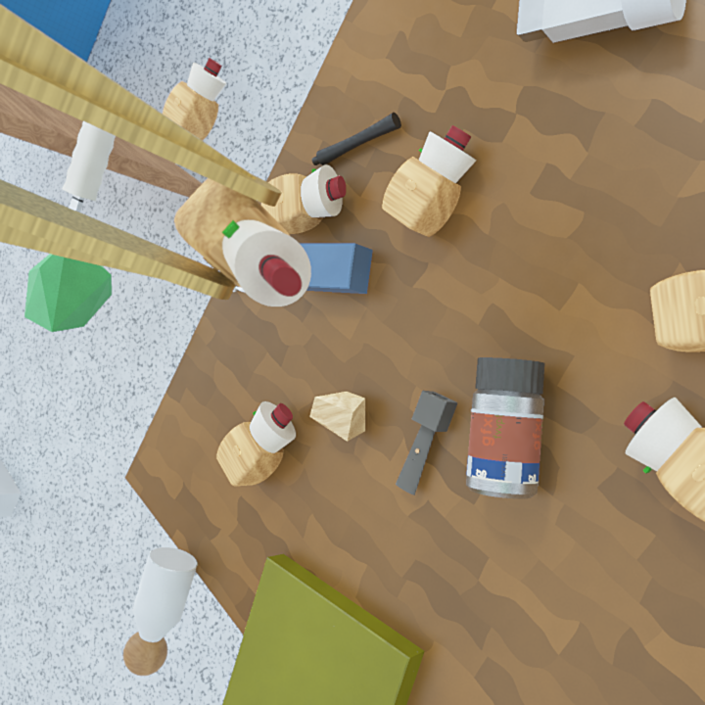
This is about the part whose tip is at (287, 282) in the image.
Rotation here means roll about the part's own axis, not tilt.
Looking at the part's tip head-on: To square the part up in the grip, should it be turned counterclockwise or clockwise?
counterclockwise

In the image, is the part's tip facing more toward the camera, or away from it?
toward
